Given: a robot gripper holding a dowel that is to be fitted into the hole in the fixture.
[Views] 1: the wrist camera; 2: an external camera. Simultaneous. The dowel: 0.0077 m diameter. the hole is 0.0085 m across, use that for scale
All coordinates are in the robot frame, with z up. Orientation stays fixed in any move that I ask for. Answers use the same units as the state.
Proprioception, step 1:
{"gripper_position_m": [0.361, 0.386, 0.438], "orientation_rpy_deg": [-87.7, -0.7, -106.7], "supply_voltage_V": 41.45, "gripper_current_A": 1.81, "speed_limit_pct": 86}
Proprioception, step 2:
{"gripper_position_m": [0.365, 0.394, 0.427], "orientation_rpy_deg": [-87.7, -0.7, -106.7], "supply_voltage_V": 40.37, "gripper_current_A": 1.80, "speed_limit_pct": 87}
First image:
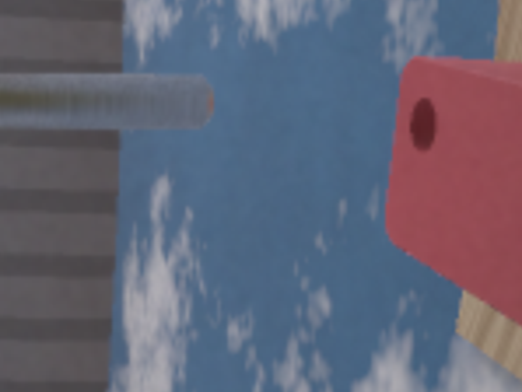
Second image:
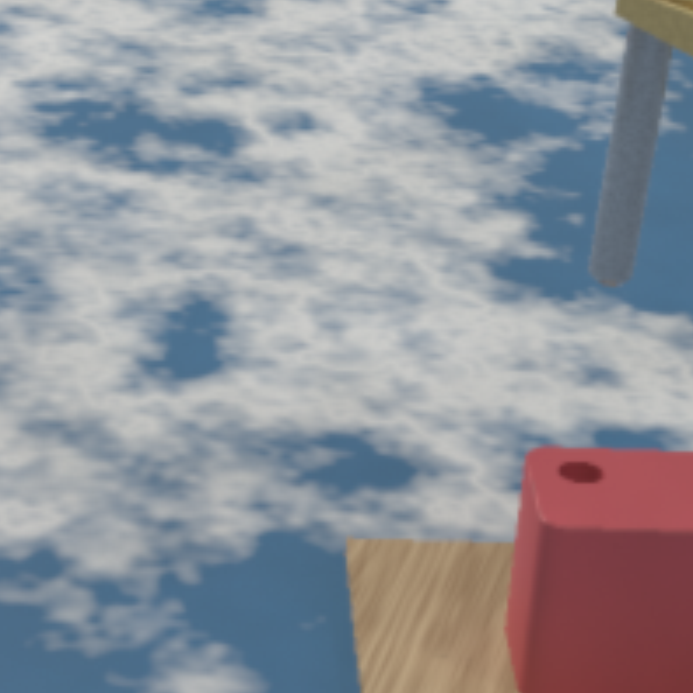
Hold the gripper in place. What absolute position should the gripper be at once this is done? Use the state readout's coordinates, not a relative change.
[0.365, 0.394, 0.427]

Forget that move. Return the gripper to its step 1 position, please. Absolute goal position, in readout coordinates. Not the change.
[0.361, 0.386, 0.438]
